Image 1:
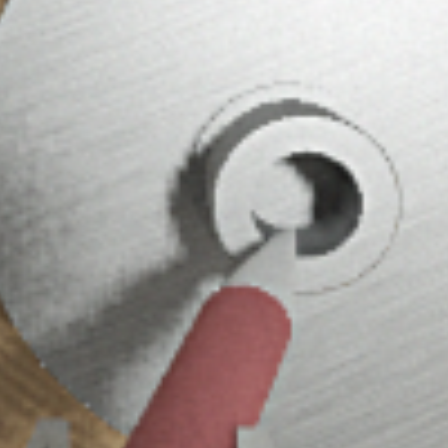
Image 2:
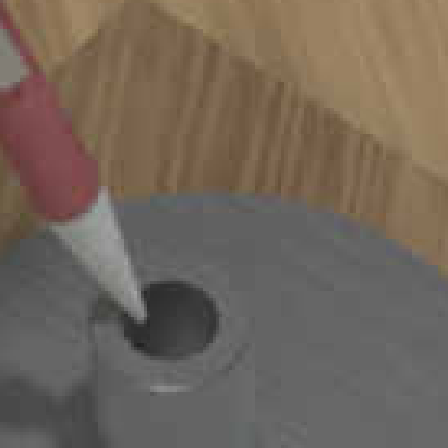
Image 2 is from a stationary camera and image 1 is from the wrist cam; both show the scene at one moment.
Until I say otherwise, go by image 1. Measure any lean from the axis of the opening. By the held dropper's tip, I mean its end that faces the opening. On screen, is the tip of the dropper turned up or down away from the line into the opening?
up

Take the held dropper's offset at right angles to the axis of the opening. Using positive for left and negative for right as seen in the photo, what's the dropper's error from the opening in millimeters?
+2 mm

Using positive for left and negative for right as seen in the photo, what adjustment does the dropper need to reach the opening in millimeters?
-2 mm

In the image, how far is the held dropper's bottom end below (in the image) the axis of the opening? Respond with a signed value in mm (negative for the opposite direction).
3

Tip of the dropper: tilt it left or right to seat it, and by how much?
Left by 14°

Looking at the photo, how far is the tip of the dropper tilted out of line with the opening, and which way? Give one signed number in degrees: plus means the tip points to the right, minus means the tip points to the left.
14°
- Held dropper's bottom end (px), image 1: (288, 232)
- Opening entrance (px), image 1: (307, 204)
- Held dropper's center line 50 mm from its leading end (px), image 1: (190, 439)
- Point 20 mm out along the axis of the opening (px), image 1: (324, 229)
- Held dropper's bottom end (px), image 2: (140, 316)
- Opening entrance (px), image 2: (170, 320)
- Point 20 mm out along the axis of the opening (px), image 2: (165, 231)
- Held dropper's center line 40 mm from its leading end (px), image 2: (25, 118)
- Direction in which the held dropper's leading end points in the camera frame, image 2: [0.35, 0.56, 0.75]
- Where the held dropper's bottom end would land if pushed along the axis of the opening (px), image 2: (140, 318)
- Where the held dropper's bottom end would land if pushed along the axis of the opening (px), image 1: (287, 232)
